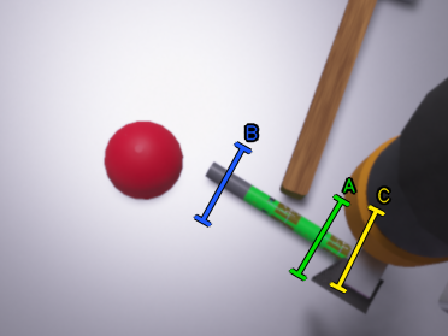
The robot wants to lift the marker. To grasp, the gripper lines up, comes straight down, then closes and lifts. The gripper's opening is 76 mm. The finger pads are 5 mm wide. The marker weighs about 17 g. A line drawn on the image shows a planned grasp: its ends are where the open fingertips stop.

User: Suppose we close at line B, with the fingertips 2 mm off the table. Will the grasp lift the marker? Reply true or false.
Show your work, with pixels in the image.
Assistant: Open fingertips: [202, 220] and [243, 147]
Way in: clear.
The fingers overlap it by 14 mm from their tips.
Width at the pads: 16 mm
Once gripped, the pads press on it head-on.
Weight: about 17 g
Center of mass: [276, 210], 53 mm horizontally from the middle of where it's gripped
The pads can hold that.
Answer: true
